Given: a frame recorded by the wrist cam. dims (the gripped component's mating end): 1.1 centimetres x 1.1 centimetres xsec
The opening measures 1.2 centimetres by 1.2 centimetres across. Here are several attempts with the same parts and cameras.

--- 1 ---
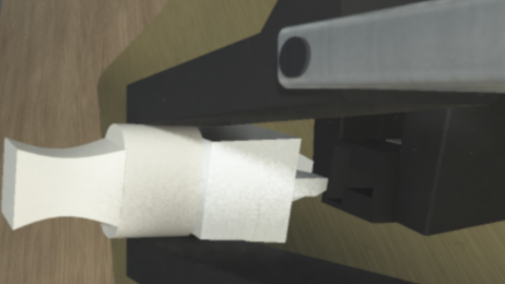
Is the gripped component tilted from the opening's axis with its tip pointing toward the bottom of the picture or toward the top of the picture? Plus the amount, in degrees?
up, 0.2°
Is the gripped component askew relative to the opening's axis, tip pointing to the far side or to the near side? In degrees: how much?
0.0°
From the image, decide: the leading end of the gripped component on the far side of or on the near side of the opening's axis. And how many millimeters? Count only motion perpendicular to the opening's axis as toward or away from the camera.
0 mm

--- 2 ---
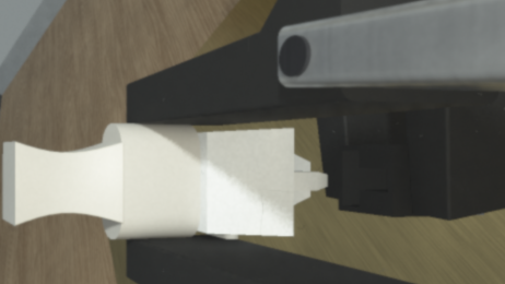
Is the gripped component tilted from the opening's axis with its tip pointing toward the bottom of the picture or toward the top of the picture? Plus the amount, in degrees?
0.0°
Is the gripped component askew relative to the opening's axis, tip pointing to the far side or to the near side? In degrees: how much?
0.0°
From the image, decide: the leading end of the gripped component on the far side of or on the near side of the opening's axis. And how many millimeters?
0 mm

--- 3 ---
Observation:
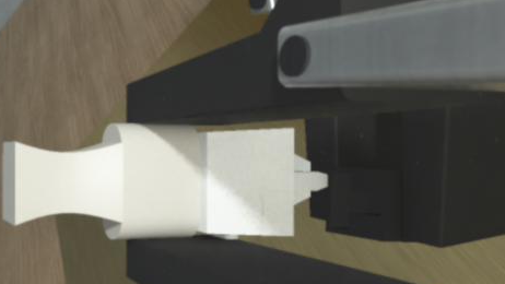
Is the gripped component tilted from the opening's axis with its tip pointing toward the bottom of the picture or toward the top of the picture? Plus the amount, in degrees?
up, 2.6°
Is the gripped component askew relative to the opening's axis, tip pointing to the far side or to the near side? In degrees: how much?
near side, 5.8°
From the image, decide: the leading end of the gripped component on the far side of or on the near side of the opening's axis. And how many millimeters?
0 mm

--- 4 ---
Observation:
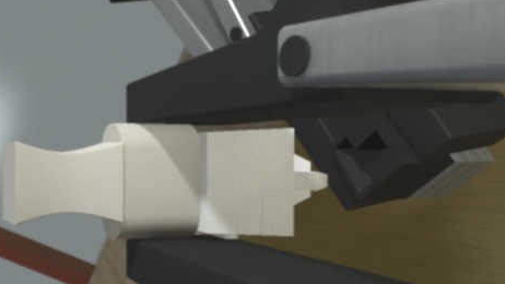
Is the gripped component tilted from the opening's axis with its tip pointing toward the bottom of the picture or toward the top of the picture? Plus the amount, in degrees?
down, 1.3°
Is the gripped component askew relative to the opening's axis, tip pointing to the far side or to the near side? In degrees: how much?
far side, 0.7°
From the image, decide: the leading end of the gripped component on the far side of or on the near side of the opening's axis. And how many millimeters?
near side, 2 mm

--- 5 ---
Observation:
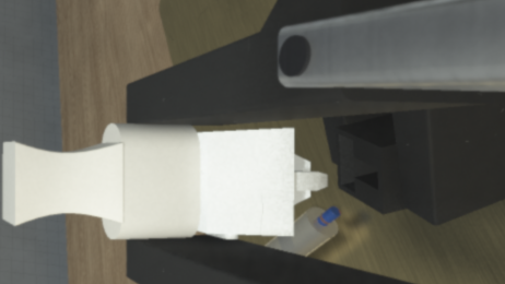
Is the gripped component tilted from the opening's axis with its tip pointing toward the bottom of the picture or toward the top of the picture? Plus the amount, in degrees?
down, 11.7°
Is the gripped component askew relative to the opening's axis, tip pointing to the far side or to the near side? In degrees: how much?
far side, 13.8°
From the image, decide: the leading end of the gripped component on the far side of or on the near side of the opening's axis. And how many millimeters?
0 mm
